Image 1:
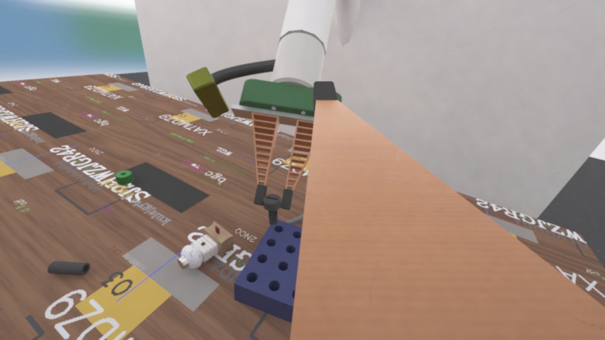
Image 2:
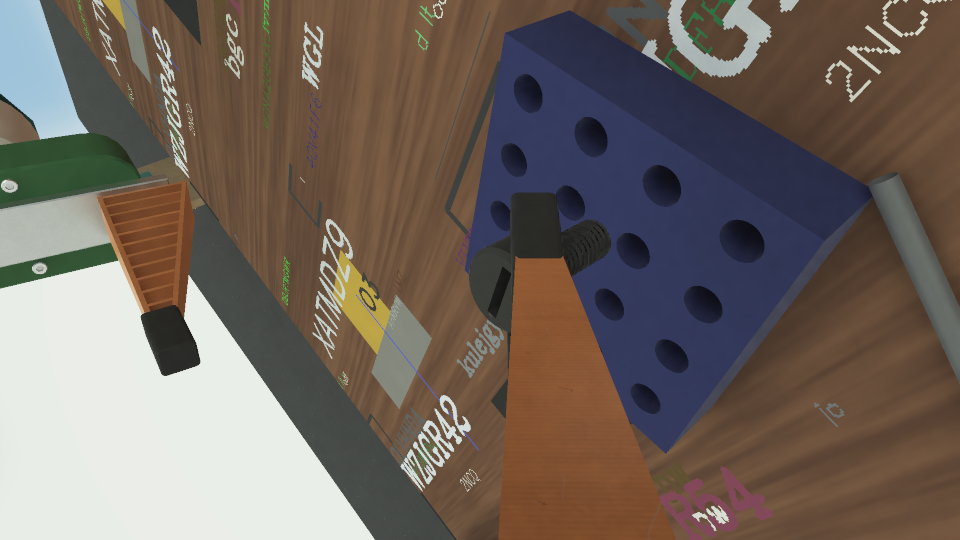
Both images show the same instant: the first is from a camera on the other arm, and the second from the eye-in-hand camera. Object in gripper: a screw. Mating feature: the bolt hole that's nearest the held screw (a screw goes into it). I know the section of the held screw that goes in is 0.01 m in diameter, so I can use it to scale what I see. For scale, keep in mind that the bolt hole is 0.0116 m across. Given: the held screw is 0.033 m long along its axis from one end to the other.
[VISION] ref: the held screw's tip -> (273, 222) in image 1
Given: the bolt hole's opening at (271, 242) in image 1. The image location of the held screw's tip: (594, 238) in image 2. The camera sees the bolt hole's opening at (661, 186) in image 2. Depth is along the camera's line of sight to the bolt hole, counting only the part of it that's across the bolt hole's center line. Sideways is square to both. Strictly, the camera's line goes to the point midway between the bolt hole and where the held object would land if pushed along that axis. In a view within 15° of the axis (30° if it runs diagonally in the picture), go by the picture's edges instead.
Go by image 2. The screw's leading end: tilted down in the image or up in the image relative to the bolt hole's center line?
down
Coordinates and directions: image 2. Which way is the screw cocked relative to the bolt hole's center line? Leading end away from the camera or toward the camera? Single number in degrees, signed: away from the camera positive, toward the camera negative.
7
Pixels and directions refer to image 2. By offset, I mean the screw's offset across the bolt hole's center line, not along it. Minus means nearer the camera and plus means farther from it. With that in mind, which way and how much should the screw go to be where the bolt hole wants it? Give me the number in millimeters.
+1 mm
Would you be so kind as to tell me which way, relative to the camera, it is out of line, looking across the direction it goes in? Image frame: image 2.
Toward the camera
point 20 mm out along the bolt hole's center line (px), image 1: (272, 230)
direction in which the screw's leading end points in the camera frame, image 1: [-0.01, 0.88, 0.47]
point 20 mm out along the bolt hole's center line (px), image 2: (613, 216)
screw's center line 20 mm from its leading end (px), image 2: (539, 269)
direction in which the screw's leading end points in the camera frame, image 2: [0.69, -0.36, 0.62]
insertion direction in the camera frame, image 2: [0.73, -0.44, 0.53]
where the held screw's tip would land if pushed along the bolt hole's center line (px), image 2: (668, 189)
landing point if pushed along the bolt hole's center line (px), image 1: (271, 241)
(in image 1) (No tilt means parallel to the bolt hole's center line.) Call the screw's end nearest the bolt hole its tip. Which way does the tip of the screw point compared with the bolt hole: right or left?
Right
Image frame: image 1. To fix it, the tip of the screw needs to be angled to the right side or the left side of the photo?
It needs to be angled to the left side.
